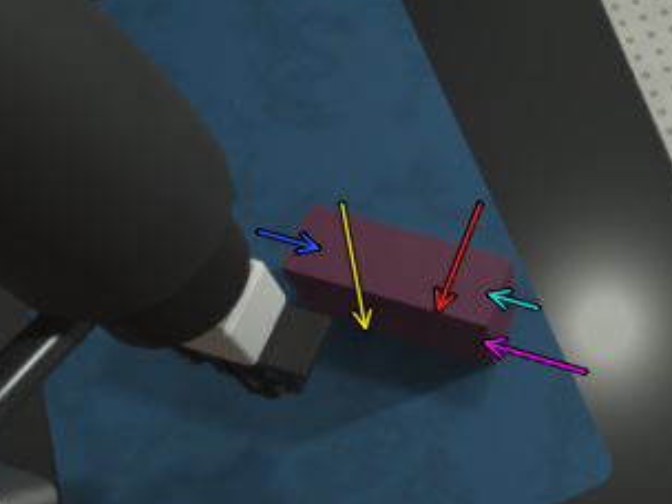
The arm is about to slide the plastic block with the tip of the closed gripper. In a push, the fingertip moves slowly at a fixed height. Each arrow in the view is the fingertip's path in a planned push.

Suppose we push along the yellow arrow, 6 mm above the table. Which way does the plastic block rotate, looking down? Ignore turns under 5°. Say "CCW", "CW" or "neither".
CCW
